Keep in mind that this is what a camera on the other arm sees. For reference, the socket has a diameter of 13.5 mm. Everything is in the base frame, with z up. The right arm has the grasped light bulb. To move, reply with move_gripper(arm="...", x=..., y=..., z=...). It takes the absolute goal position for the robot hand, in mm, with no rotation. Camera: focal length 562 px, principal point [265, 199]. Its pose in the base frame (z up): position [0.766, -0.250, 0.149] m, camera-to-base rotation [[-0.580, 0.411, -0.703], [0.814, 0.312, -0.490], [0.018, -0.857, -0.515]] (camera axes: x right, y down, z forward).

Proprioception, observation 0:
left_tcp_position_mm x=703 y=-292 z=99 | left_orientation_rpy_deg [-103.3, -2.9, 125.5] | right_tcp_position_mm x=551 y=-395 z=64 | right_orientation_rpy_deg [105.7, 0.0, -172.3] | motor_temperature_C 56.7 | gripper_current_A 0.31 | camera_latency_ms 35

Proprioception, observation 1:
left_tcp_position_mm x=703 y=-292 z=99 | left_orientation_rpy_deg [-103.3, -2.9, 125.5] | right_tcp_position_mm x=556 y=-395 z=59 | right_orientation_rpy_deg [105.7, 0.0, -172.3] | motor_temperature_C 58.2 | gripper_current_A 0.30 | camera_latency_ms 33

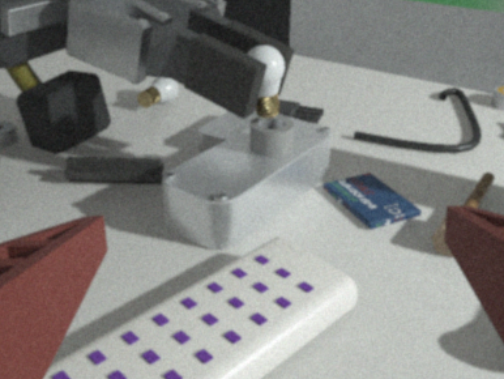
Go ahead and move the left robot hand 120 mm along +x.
move_gripper(arm="left", x=823, y=-292, z=99)
